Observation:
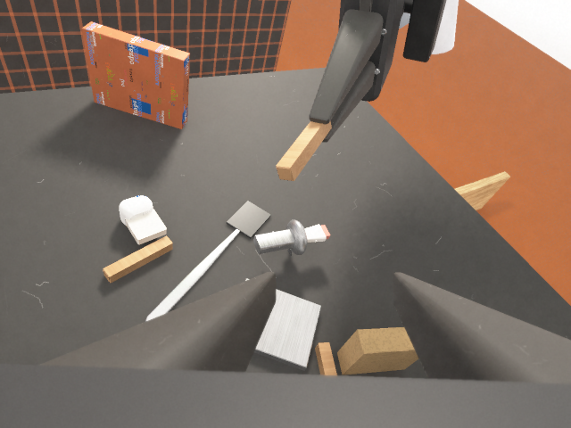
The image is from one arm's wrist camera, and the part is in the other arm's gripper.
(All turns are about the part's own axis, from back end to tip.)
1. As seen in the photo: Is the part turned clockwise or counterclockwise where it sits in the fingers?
counterclockwise
